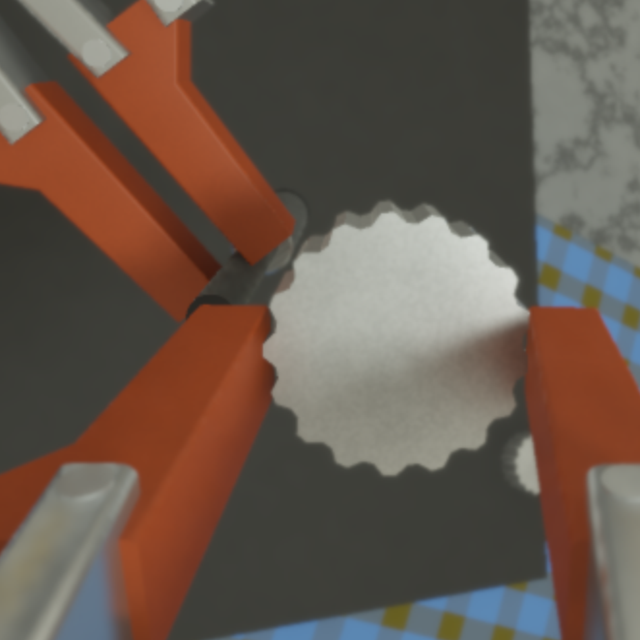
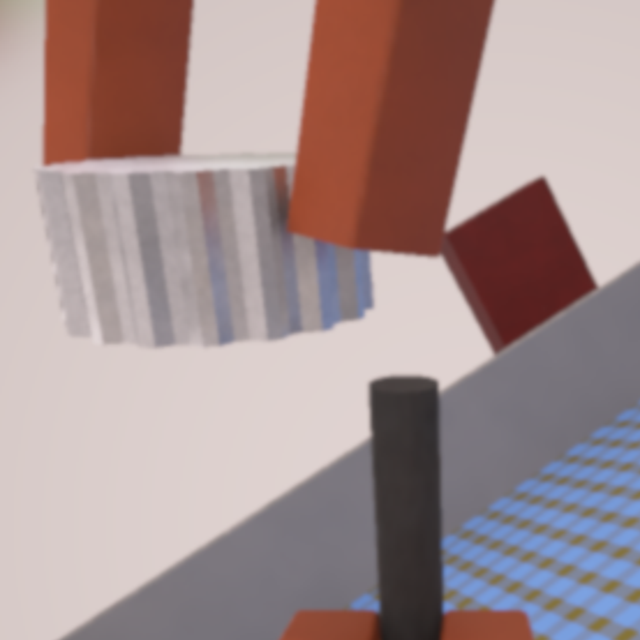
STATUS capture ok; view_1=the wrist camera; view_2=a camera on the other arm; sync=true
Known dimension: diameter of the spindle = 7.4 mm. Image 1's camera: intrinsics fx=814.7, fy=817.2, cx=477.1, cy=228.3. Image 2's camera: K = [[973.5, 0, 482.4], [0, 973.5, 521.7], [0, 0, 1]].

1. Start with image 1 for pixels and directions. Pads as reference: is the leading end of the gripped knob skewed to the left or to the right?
left
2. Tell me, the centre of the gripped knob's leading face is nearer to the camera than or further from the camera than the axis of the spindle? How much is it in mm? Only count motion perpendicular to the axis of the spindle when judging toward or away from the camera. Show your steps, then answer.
Image 1: leading end at x=395, y=317, spindle at x=211, y=317
Image 2: leading end at x=224, y=313, spindle at x=403, y=383
Let g be the gap along the axis, d the offset away from image 1's camera, and s the offset to the right in image 1
s ≈ 26.7 mm
In image 1 it looks -14.5 mm out along the axis: 0.31 g + 0.9 d - 0.32 s = -14.5
In image 2 it looks 8.8 mm out along the axis: 0.97 g + 0.12 d + 0.21 s = 8.8
Solving: g = 4.3 mm, d = -8.1 mm
Answer: 8.1 mm nearer
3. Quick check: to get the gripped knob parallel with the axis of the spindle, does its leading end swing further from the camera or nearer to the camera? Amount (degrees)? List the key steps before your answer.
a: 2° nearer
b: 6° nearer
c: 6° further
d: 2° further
Leading end at x=395, y=317
10 mm back along its center line: x=398, y=333
If it were straight, that would be at x=398, y=335
The difference has a component of 2.1 px nearer to the camera
At about 7.0 px/mm, that's 2.1 / 7.0 = 0.3 mm
Its back end leans asin(0.3 / 10) = 2° that way, so its leading end points further from the camera
Answer: a
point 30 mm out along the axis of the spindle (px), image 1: x=164, y=384
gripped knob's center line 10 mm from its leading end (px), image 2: x=212, y=225
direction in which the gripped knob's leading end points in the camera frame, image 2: [0.02, 0.92, 0.40]
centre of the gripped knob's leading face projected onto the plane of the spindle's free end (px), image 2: x=227, y=349
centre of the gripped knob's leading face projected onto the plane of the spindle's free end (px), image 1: x=394, y=309
